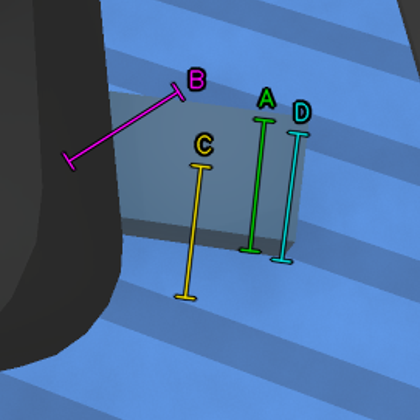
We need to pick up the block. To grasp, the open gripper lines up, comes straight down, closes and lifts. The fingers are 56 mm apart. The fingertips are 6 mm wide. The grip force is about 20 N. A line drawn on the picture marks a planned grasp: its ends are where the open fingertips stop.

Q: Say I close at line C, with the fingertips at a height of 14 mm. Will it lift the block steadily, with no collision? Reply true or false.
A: false
